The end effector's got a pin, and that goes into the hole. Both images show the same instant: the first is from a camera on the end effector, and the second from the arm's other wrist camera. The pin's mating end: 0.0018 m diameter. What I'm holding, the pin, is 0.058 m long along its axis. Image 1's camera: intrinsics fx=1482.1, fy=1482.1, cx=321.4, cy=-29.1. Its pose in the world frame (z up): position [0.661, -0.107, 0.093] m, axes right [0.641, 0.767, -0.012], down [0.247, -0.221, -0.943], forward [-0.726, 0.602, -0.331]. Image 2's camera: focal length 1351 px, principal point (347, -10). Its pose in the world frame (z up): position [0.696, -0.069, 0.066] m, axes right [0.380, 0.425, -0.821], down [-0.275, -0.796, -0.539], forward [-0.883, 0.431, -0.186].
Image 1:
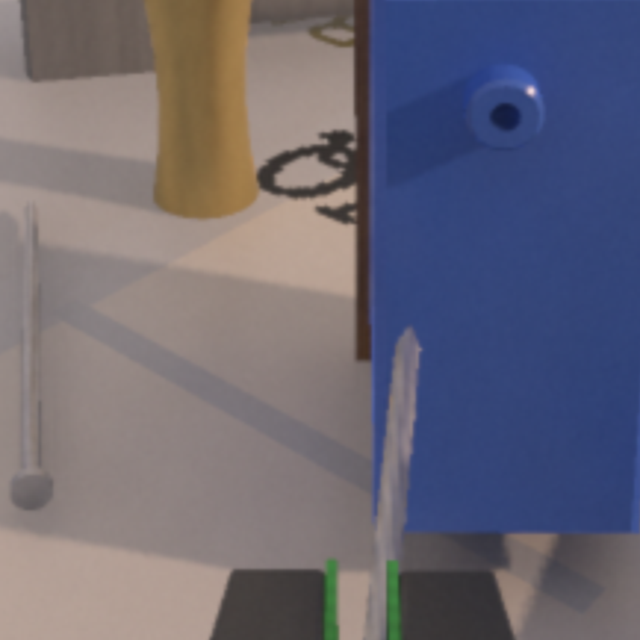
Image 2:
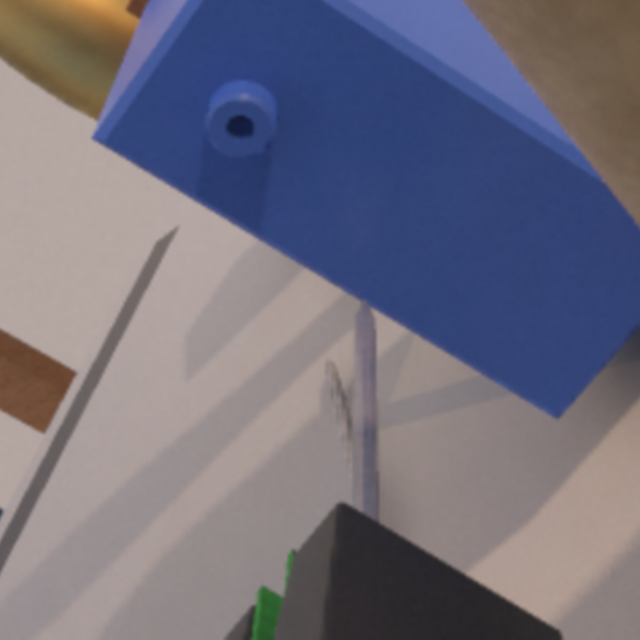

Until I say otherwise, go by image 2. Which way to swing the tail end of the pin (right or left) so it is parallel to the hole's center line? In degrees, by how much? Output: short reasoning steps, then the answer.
Leading end at (364, 301)
20 mm back along its center line: (365, 477)
If it were straight, that would be at (369, 454)
The difference has a component of 2.2 px left
At about 14.3 px/mm, that's 2.2 / 14.3 = 0.2 mm
Its tail end leans asin(0.2 / 20) = 1° that way, so its leading end points right
=> right, 1°
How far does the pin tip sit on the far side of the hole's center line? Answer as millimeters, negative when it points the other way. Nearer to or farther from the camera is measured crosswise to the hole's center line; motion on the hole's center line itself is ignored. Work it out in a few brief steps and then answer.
Image 2: leading end at (364, 301), hole at (240, 128)
Image 1: leading end at (409, 327), hole at (505, 117)
Let g be the gap along the axis, d the offset away from image 2's camera, and s the offset to the right in image 2
s ≈ 10.9 mm
In image 2 it looks 12.6 mm out along the axis: 0.42 g + 0.9 d - 0.11 s = 12.6
In image 1 it looks -10.6 mm across the axis (right is positive): -0.95 d + 0.32 s = -10.6
Solving: g = 1.1 mm, d = 14.8 mm
=> 14.8
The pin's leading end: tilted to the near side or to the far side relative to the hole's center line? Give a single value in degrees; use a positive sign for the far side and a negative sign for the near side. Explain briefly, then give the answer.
If it were straight, the pin would be seen about 32° from end-on
It's seen about 37° from end-on
Its tail end leans 37 - 32 = 5° to the far side, so its leading end points to the near side
=> -5
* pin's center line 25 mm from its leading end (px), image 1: (385, 571)
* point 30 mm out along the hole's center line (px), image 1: (557, 353)
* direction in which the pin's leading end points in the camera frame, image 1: [0.11, -0.37, 0.92]
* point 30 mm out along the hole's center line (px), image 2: (205, 335)
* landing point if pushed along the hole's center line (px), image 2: (364, 294)
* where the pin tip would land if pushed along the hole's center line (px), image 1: (409, 319)
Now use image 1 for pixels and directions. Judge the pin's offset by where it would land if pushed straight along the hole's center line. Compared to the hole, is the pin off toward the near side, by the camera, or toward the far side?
Toward the far side, 16.0 mm.
